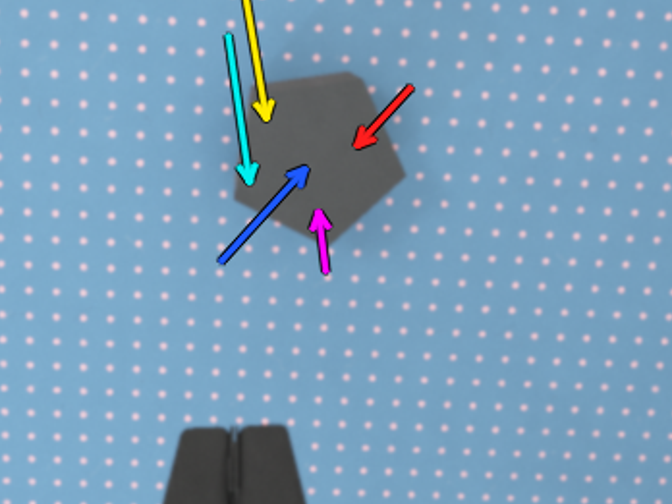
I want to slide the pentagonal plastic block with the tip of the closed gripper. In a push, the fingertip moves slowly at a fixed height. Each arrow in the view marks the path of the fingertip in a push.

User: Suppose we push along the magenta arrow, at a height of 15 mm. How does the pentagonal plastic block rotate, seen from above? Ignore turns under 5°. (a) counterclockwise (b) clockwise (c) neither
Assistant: c
